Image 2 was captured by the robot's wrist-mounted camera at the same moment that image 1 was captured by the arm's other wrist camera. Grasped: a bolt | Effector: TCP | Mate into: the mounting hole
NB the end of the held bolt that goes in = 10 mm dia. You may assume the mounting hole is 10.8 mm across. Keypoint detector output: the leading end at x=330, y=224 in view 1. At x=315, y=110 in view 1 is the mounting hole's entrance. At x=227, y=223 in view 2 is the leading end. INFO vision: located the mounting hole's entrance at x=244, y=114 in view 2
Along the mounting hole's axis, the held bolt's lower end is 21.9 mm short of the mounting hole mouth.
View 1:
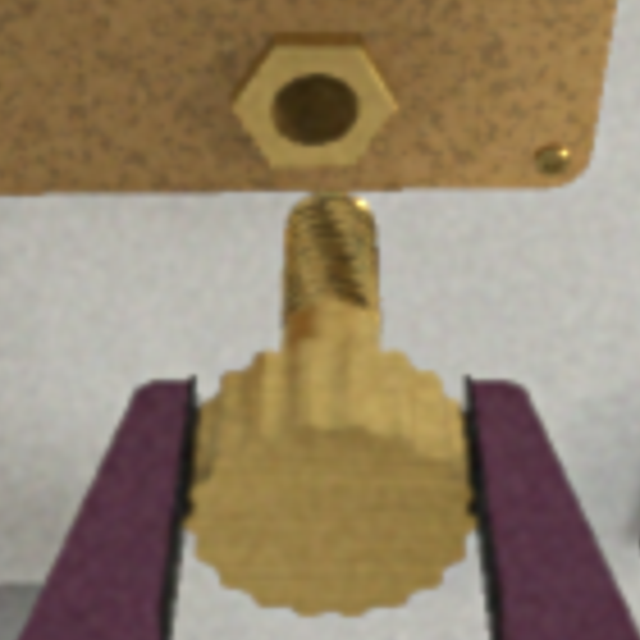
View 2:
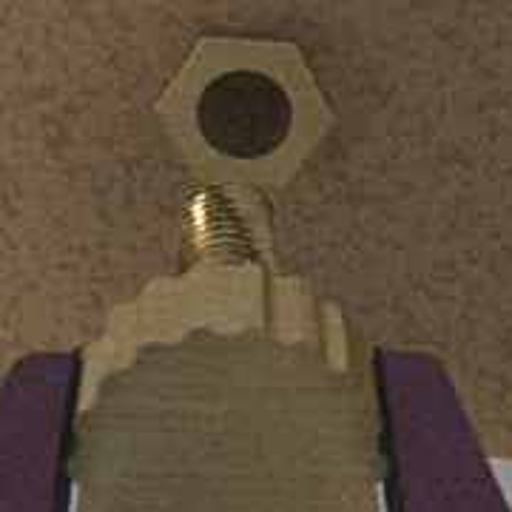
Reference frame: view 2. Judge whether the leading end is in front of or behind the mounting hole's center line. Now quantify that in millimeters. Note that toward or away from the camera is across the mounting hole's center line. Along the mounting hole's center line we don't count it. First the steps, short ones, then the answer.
View 2: leading end at x=227, y=223, mounting hole at x=244, y=114
View 1: leading end at x=330, y=224, mounting hole at x=315, y=110
Let g be the gap along the axis, d the offset away from view 2's camera, and s the offset to the right in view 2
s ≈ -0.1 mm
In view 2 it looks 10.5 mm out along the axis: 0.42 g + 0.91 d = 10.5
In view 1 it looks 12.0 mm out along the axis: 0.6 g - 0.78 d - 0.17 s = 12.0
Solving: g = 21.9 mm, d = 1.5 mm
=> Behind, 1.5 mm
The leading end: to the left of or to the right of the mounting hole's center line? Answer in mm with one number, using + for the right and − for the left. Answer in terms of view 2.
-0.1
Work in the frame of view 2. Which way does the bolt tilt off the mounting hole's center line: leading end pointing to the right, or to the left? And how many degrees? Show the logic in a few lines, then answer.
Leading end at x=227, y=223
30 mm back along its center line: x=227, y=411
If it were straight, that would be at x=199, y=409
The difference has a component of 27.8 px to the right
At about 12.7 px/mm, that's 27.8 / 12.7 = 2.2 mm
Its rear end leans asin(2.2 / 30) = 4° that way, so its leading end points to the left
=> Left, 4°
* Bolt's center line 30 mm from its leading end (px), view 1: x=330, y=457
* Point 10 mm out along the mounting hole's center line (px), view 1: x=320, y=163
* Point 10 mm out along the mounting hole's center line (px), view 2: x=238, y=155
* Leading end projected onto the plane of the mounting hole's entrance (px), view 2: x=241, y=127
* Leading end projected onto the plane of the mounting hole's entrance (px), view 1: x=317, y=100
